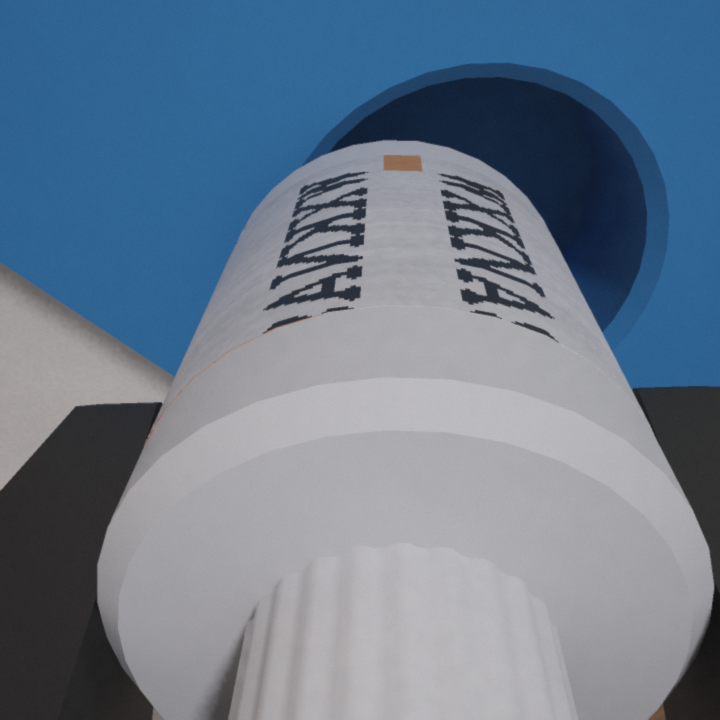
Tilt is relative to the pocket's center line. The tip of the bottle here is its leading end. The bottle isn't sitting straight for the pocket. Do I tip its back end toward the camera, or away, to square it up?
Away
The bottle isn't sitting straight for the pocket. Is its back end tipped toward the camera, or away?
Toward
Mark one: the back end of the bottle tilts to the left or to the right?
left
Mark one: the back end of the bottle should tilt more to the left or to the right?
right
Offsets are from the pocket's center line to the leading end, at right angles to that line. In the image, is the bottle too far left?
Yes
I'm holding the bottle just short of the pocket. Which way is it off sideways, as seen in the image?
Left.
